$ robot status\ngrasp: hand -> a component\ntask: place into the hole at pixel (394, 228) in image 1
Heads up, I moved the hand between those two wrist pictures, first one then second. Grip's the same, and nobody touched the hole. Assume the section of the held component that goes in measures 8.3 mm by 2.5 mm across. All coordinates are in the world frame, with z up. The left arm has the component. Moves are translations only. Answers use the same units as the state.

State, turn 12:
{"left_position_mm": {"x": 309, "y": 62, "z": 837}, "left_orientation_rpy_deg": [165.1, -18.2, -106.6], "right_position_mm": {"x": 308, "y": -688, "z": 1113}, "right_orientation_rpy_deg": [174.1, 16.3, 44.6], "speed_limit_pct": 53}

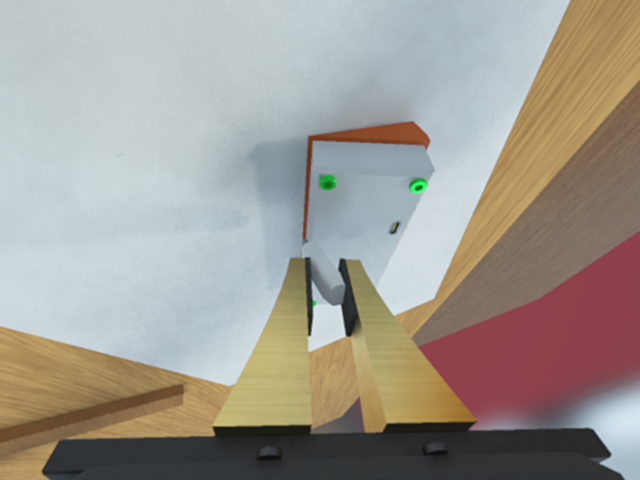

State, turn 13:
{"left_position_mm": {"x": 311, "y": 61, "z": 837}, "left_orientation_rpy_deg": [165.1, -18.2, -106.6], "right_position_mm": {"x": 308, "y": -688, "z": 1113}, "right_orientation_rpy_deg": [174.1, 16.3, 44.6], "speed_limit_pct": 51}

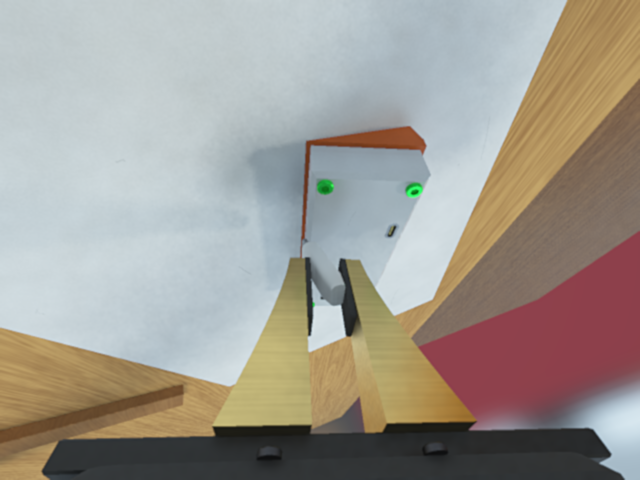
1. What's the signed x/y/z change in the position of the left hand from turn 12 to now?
{"x": 2, "y": -1, "z": 0}
